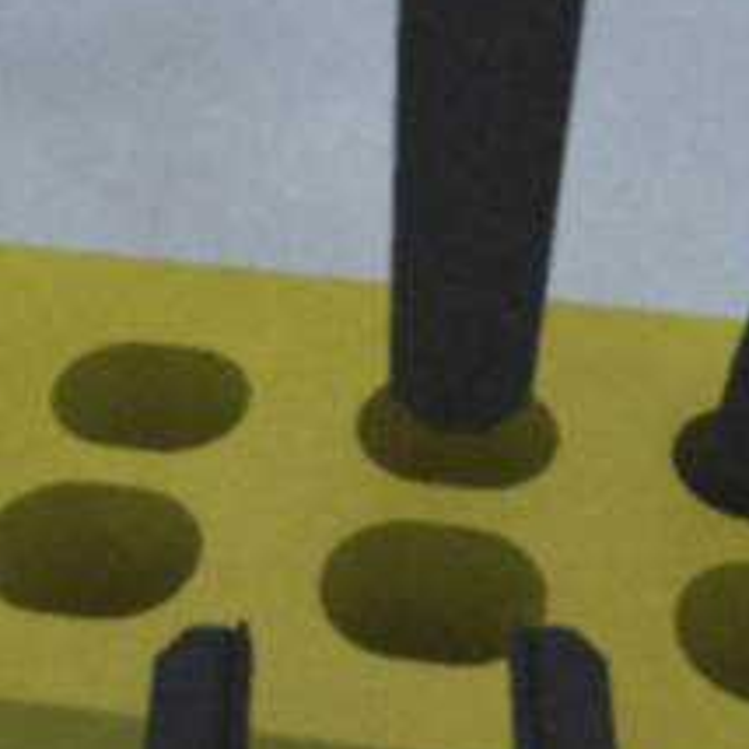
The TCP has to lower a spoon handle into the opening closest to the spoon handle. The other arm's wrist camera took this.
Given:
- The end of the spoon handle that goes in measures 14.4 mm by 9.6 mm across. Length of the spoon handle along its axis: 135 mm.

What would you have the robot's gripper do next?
It's lined up and straight, so push it straight in.

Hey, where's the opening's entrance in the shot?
x=457, y=429

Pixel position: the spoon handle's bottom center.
x=458, y=413

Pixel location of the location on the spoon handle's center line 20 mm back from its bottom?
x=470, y=252

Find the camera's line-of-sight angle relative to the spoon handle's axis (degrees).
46

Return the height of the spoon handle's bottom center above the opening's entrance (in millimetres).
4.2

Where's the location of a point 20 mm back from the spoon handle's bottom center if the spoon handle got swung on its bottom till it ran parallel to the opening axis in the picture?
x=471, y=252

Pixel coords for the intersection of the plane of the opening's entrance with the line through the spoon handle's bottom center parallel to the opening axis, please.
x=455, y=442

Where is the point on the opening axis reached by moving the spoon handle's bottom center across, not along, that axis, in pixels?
x=459, y=400

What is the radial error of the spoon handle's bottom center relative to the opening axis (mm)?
1.9

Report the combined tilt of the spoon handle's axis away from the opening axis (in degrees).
0
